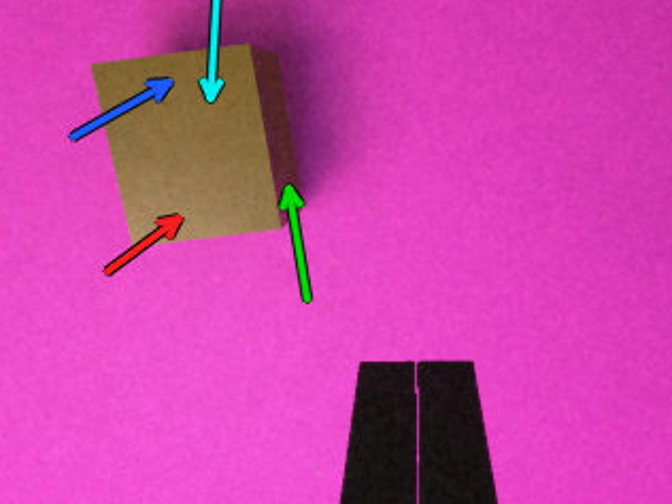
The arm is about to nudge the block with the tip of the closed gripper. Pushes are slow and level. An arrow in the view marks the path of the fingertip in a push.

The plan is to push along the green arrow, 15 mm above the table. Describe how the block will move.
It slides, and turns counterclockwise by about 15° (seen from above).
